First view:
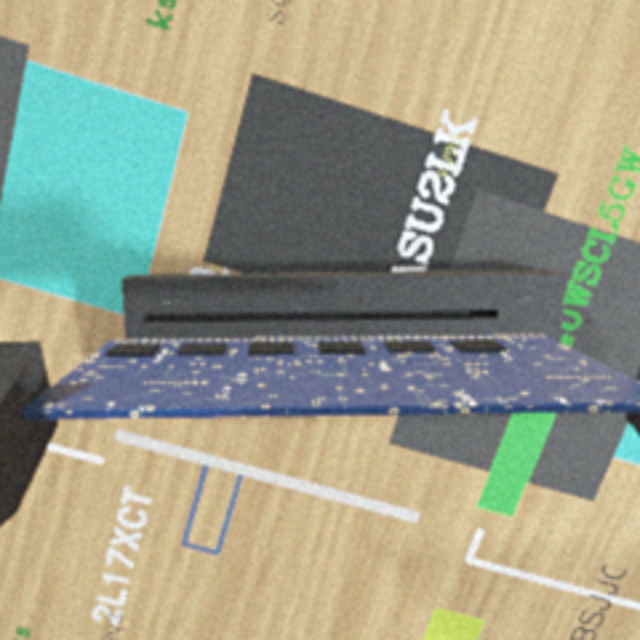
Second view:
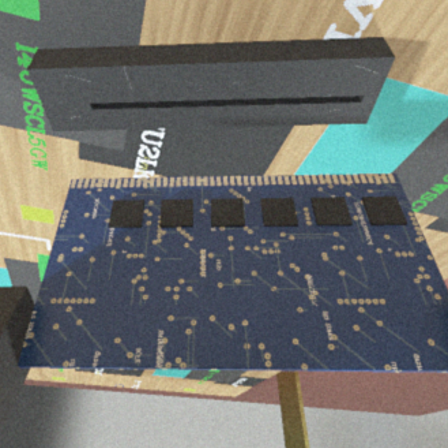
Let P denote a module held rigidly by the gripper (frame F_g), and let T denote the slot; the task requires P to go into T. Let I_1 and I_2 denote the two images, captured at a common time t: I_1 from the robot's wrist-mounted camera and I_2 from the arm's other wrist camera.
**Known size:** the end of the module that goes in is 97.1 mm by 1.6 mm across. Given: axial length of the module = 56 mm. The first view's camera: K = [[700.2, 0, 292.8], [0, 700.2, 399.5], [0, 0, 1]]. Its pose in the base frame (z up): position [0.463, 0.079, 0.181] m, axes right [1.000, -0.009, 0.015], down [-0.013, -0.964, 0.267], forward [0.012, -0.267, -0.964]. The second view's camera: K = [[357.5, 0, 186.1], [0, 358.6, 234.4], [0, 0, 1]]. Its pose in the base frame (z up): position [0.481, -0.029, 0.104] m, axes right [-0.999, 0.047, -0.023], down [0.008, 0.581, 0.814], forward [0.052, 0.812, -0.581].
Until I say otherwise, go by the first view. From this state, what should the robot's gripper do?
It's lined up and straight, so push it straight in.
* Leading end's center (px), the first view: [328, 340]
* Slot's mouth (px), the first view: [321, 316]
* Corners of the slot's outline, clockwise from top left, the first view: [147, 313], [493, 309], [492, 319], [148, 323]
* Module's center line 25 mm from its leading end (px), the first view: [336, 364]
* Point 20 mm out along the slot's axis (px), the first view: [325, 328]
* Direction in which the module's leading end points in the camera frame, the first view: [-0.01, -0.27, 0.96]
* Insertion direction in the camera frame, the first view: [-0.02, -0.27, 0.96]
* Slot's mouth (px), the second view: [224, 102]
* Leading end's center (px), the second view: [229, 177]
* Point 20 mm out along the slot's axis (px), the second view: [226, 139]
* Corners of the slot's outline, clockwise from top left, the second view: [93, 103], [360, 95], [357, 102], [95, 109]
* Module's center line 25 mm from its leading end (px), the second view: [234, 246]
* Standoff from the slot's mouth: 37 mm
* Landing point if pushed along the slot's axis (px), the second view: [225, 103]
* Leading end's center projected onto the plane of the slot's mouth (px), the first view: [319, 315]
